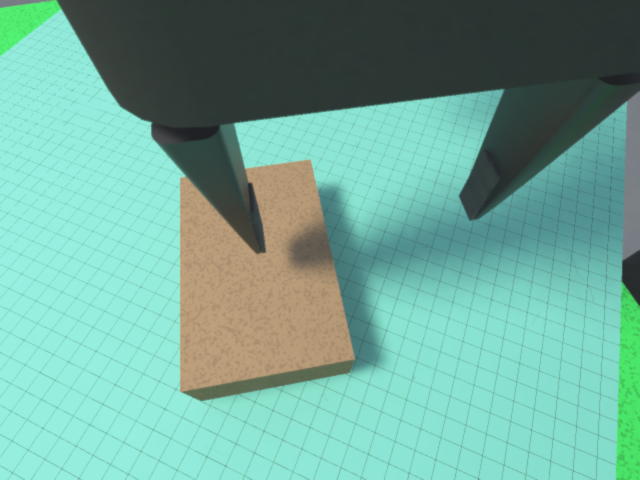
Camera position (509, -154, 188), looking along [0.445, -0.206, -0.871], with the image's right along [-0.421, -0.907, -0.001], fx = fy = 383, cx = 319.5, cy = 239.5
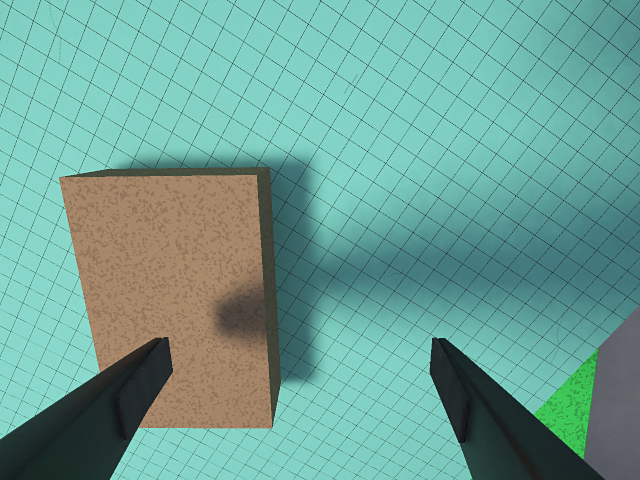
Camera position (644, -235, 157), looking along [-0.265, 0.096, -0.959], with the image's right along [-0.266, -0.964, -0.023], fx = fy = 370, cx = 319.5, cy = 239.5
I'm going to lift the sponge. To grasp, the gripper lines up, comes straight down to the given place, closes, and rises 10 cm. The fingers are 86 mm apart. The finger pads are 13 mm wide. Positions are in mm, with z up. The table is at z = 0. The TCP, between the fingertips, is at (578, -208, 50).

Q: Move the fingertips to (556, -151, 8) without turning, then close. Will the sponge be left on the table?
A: No.

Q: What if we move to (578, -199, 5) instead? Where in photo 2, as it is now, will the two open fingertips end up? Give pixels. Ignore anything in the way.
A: (194, 300) and (383, 300)

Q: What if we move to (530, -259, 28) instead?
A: (350, 392) and (561, 393)

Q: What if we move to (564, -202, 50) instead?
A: (170, 391) and (421, 392)

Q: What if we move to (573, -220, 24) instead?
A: (230, 319) and (445, 319)
